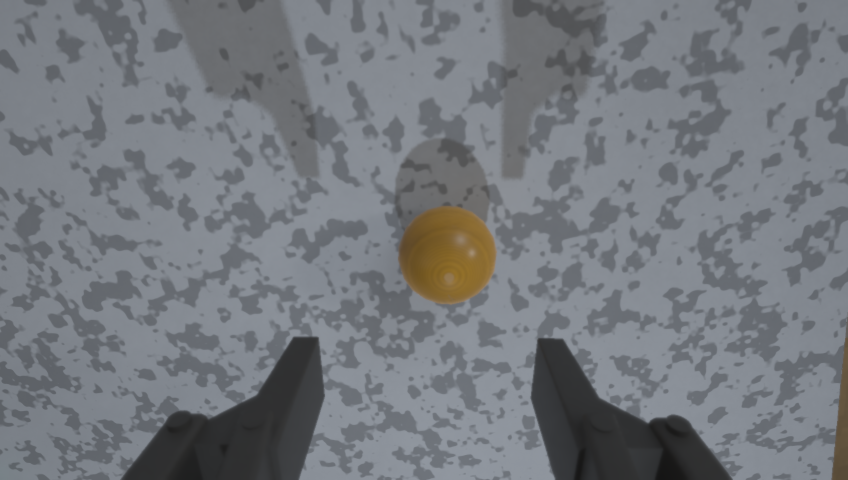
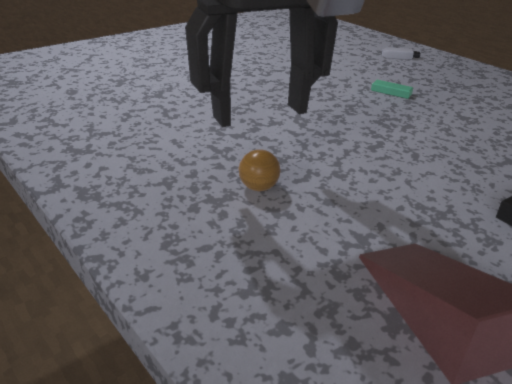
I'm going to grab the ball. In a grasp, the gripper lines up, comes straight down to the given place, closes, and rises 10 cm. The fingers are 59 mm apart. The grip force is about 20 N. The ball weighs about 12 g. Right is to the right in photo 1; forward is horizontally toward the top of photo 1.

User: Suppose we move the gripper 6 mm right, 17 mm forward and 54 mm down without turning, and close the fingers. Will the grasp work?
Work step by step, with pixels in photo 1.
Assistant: Open fingertips: [366, 239] and [523, 240]
Their height above the table: 4 mm
Way in: clear.
The fingers overlap it by 30 mm from their tips.
Width at the pads: 33 mm
Once gripped, the pads press on it head-on.
Weight: about 12 g
Center of mass: [447, 254], 1 mm horizontally from the middle of where it's gripped
The pads can hold that.
Answer: Yes

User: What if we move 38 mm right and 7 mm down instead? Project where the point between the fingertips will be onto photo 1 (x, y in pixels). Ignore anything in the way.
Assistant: [557, 355]

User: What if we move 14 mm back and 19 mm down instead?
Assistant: [427, 367]
